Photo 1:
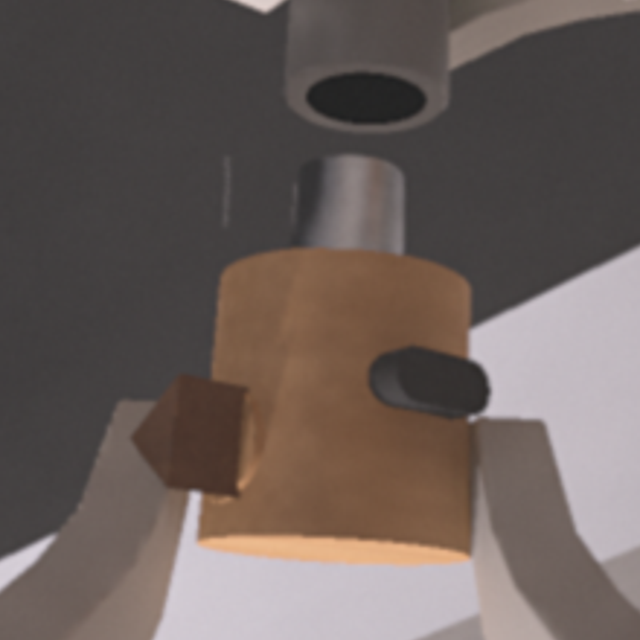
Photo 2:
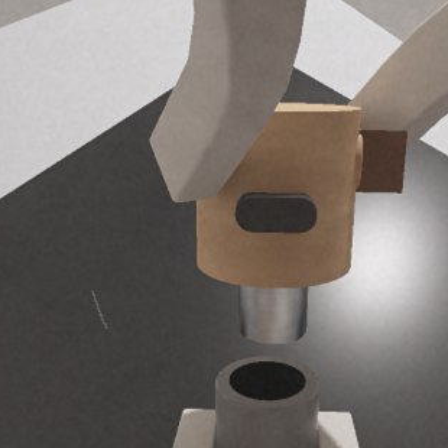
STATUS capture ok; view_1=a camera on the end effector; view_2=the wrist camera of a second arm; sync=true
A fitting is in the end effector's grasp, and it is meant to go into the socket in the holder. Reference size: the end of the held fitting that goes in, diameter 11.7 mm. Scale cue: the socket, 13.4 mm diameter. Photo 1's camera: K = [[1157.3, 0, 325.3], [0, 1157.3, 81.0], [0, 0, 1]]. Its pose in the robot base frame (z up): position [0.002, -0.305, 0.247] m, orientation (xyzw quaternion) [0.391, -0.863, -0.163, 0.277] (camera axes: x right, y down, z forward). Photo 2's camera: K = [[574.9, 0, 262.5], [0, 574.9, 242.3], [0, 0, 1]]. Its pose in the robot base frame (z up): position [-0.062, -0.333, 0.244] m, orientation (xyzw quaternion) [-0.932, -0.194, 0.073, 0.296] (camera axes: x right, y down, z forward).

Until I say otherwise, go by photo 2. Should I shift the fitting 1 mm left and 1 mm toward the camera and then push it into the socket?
Yes. It's already straight, so go ahead.
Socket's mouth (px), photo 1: (366, 99)
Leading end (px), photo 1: (350, 175)
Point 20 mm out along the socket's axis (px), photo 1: (360, 276)
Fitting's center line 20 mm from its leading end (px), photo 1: (341, 363)
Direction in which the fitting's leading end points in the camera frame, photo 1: [0.05, -0.89, 0.45]
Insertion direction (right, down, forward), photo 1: [0.04, -0.89, 0.45]
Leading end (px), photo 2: (272, 330)
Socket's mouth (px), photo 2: (267, 379)
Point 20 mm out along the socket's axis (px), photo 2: (269, 270)
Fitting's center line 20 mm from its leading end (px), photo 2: (275, 216)
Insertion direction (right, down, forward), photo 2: [-0.01, 0.96, 0.28]
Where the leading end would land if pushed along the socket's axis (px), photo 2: (271, 375)
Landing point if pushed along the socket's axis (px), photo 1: (352, 102)
